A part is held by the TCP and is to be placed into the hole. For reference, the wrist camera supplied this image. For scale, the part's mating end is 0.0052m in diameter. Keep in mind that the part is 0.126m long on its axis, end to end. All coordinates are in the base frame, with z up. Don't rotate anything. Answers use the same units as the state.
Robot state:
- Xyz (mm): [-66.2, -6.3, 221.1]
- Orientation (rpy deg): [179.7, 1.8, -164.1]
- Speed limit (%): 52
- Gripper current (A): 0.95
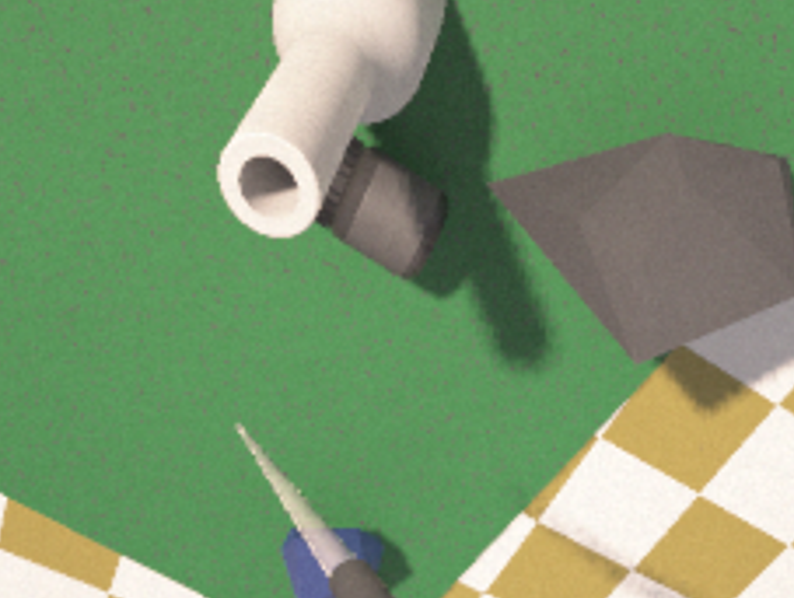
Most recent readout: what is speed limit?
52%

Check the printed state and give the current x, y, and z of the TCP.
[-66.2, -6.3, 221.1]

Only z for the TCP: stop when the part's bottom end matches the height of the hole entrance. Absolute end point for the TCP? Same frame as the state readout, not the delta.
[-66.2, -6.3, 204.7]
